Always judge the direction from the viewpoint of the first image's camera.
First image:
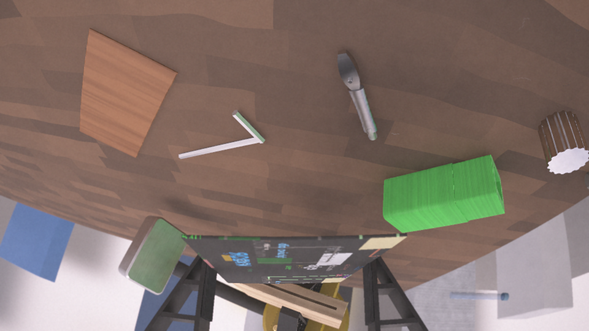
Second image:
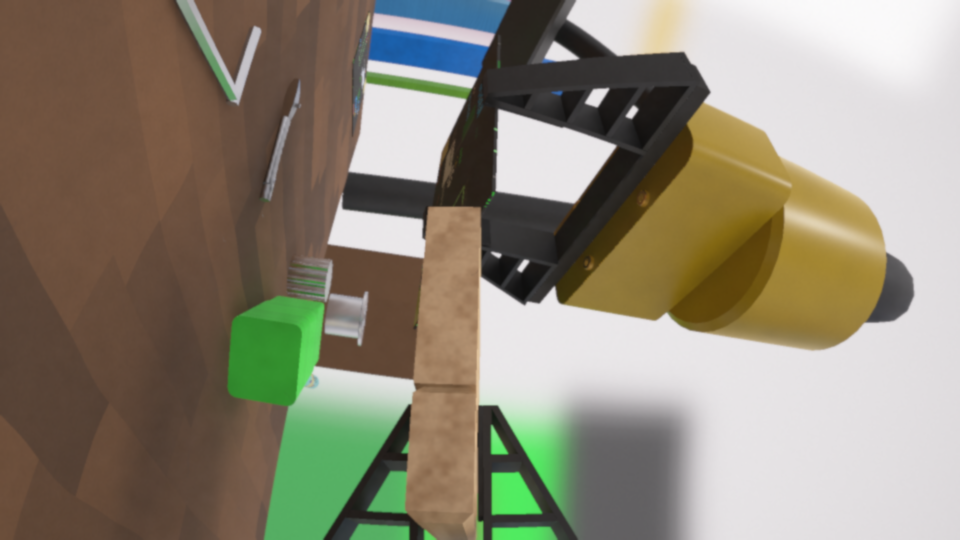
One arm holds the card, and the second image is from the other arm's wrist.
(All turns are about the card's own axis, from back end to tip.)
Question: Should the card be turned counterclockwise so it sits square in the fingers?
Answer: no
